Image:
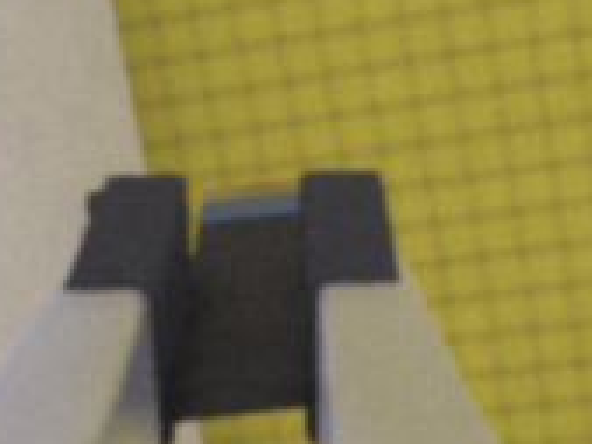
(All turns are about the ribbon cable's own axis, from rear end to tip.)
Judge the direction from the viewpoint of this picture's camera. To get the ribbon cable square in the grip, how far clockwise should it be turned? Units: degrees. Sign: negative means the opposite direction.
6

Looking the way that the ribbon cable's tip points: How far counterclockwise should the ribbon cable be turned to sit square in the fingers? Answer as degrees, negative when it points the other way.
-6
